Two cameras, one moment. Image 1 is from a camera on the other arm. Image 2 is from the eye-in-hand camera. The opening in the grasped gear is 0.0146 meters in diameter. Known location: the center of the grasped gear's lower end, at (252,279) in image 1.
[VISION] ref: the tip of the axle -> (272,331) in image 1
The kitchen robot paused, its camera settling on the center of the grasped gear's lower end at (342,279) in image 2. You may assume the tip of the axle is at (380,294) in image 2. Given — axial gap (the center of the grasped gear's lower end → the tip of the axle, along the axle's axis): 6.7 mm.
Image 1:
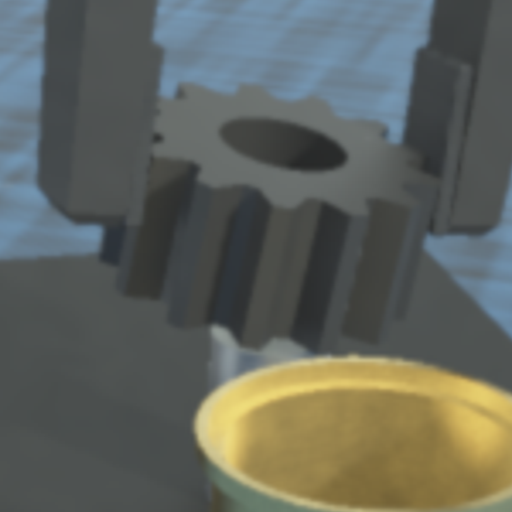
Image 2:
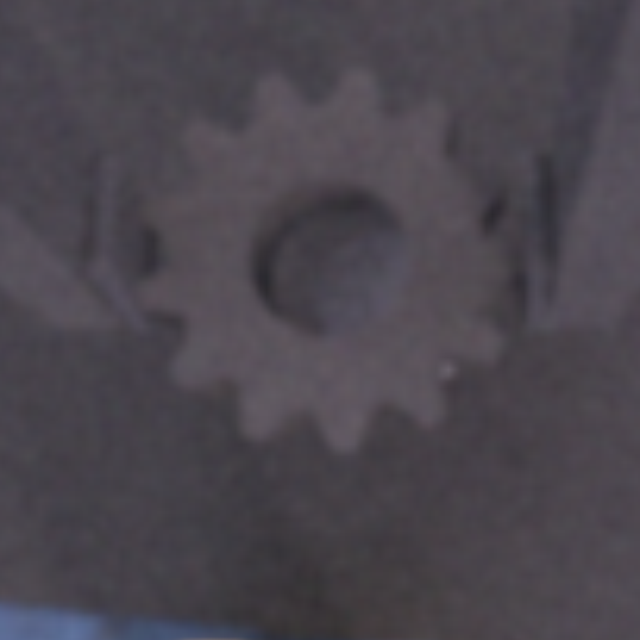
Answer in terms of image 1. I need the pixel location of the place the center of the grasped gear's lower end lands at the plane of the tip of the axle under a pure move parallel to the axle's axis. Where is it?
(250,333)

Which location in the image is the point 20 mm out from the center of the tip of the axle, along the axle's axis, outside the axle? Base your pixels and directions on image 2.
(341,249)

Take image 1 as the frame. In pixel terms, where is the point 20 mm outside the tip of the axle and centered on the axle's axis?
(280,166)

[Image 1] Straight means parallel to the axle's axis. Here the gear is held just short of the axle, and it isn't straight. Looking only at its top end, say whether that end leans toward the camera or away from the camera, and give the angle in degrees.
Toward the camera, 3°

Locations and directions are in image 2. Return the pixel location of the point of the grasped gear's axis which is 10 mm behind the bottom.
(335,266)

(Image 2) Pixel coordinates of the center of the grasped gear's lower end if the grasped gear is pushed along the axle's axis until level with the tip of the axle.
(355,293)

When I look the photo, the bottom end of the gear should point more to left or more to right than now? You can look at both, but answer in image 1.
right

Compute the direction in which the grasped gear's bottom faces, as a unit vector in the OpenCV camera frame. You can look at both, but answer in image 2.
[0.00, 0.08, 1.00]

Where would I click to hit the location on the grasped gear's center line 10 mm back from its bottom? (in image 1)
(270,199)

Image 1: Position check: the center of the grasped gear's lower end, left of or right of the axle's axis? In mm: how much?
Left, 2.5 mm

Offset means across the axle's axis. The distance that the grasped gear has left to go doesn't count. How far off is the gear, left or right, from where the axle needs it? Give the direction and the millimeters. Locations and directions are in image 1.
2.5 mm left

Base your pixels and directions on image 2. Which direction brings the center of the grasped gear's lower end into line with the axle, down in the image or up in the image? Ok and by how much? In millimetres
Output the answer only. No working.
Down, 0.2 mm

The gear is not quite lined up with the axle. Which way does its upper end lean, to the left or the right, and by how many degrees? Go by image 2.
To the right, 8°

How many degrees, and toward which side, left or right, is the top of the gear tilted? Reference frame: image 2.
8 degrees, right
